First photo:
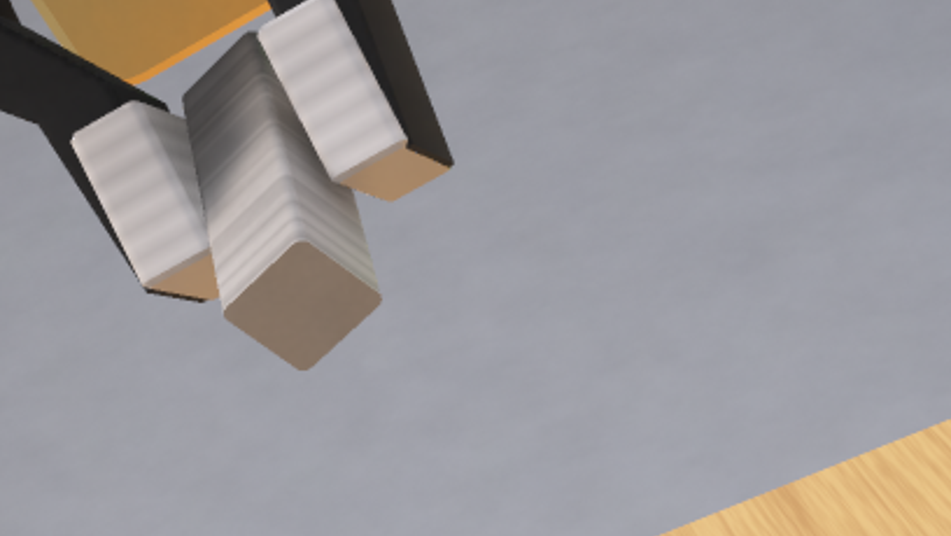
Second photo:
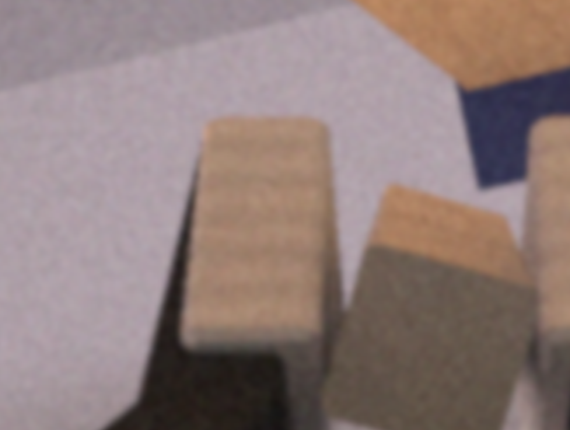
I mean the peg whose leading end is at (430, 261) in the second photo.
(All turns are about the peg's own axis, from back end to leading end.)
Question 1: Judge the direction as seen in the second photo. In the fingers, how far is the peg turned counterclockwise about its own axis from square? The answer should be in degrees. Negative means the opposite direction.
-16
